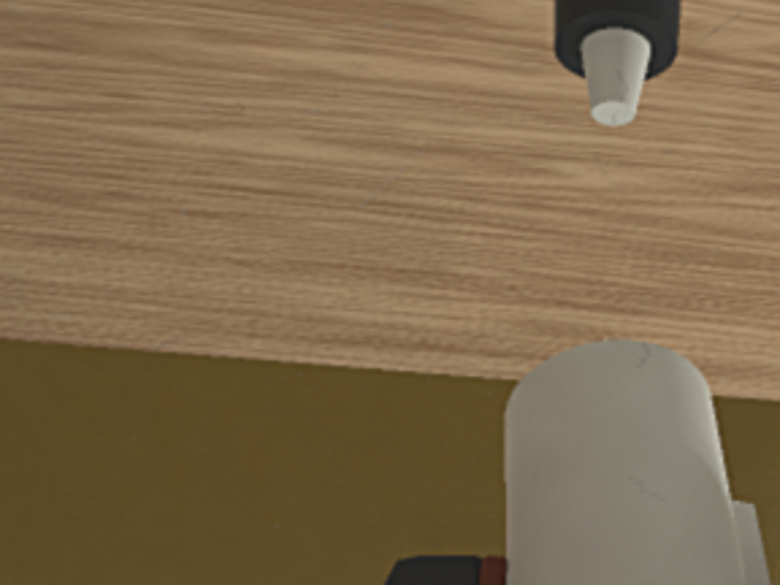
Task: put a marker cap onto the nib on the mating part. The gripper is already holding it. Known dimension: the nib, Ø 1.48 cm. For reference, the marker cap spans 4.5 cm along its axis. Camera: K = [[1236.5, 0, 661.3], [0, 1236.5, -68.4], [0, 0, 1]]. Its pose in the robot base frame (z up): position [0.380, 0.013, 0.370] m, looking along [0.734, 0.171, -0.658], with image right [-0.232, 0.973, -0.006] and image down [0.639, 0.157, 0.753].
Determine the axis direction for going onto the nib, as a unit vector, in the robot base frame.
[0.00, 0.00, -1.00]
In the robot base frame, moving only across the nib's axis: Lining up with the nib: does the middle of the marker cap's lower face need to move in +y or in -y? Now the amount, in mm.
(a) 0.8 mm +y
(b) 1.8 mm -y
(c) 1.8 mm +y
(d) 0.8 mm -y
b
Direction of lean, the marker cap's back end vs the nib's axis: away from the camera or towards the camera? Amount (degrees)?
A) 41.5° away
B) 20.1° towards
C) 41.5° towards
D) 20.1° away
B
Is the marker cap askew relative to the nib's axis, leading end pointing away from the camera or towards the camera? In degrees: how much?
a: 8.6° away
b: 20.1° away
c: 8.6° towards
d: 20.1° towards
b
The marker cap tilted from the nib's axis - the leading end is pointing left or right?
left
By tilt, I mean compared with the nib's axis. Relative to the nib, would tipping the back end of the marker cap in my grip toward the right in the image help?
No
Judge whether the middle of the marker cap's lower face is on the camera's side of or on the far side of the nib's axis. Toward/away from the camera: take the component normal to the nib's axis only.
far side
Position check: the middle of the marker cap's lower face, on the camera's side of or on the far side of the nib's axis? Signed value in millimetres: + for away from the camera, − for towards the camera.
+6.4
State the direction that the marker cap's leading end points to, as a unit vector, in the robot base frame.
[0.36, -0.04, -0.93]
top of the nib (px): (613, 113)
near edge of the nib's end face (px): (613, 101)
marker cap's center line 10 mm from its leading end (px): (618, 508)
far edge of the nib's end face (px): (612, 125)
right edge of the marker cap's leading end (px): (710, 404)
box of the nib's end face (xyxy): [591, 101, 634, 125]
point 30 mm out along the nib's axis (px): (602, 408)
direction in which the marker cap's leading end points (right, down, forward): [-0.12, -0.48, 0.87]
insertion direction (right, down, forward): [0.01, -0.75, 0.66]
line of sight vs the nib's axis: 57.3°
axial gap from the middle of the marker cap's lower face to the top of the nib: 27.9 mm
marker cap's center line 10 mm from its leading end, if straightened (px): (604, 528)
